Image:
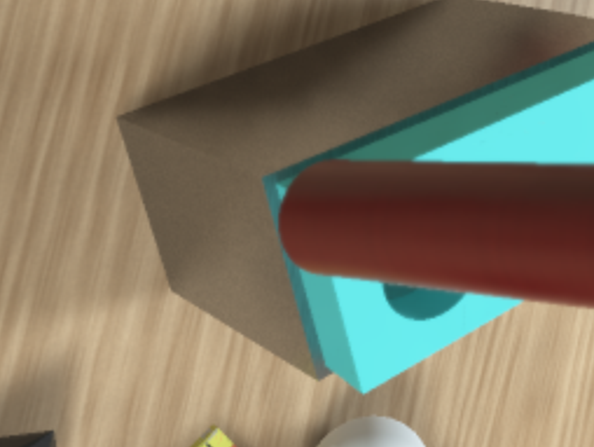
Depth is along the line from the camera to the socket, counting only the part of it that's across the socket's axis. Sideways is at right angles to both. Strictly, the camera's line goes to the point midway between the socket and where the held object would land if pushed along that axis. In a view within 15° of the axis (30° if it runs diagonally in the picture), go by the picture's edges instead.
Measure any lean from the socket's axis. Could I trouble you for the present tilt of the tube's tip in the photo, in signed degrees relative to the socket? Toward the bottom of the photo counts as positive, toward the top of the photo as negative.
+14°

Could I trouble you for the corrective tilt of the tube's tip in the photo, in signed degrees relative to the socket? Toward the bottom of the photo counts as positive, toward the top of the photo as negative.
-14°

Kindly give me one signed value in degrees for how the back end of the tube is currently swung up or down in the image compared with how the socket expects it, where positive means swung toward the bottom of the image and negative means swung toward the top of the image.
-14°

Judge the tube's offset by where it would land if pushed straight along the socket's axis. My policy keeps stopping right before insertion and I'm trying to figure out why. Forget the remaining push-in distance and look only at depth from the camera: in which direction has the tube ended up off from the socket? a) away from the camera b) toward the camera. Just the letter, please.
b
